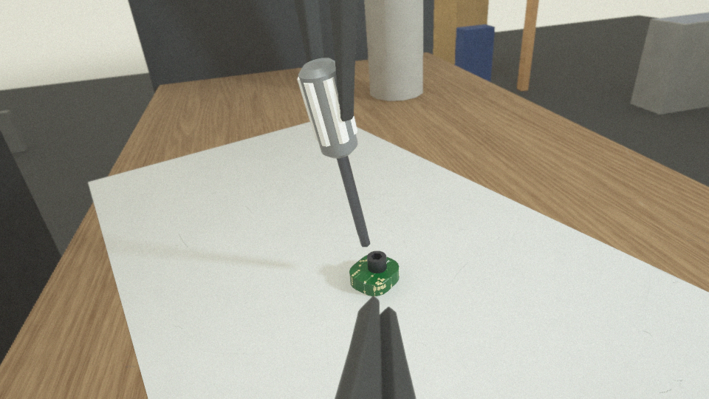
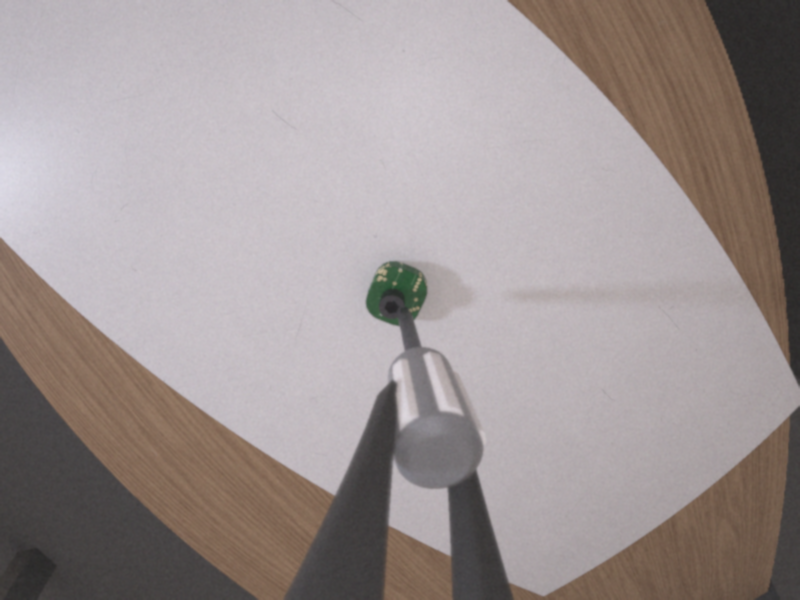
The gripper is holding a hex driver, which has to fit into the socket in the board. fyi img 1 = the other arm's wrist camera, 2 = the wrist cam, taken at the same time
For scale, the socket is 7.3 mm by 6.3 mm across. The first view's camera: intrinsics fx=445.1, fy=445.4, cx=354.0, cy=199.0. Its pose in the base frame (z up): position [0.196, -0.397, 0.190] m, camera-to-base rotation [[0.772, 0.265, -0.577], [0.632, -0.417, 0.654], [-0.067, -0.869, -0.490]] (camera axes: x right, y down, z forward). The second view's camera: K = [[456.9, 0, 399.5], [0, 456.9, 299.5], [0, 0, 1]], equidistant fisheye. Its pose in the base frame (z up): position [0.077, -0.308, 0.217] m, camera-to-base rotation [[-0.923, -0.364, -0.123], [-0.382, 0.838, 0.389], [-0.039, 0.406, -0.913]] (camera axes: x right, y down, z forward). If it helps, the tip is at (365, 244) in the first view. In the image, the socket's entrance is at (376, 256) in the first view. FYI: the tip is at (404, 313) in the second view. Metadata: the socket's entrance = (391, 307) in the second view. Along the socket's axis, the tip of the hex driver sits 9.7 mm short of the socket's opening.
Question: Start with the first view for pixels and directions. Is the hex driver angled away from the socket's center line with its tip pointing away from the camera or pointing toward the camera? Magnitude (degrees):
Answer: Away, 8 degrees
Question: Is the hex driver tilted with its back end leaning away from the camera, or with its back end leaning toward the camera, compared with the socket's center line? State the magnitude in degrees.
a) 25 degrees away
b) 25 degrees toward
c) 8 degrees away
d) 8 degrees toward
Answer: d
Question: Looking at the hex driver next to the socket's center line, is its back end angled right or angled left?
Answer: Left
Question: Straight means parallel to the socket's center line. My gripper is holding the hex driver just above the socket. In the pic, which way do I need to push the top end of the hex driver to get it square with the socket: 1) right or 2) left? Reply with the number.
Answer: 1
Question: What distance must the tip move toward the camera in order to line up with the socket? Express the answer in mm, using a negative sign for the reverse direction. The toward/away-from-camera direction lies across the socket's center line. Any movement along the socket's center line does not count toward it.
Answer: 0.1
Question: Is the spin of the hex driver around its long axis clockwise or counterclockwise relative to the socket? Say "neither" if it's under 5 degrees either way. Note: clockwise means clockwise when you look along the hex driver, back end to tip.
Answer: neither
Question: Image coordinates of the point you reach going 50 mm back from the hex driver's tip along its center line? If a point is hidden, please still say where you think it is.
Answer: (348, 180)
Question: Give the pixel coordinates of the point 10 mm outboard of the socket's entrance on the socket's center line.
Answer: (376, 243)
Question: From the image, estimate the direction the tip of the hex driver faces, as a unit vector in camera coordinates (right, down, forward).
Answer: [0.21, 0.78, 0.59]
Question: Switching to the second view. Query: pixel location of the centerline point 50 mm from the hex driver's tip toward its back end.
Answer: (413, 351)
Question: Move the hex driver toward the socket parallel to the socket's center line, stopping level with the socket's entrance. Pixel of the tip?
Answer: (404, 304)
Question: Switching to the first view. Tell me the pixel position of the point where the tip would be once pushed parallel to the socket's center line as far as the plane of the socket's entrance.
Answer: (366, 256)
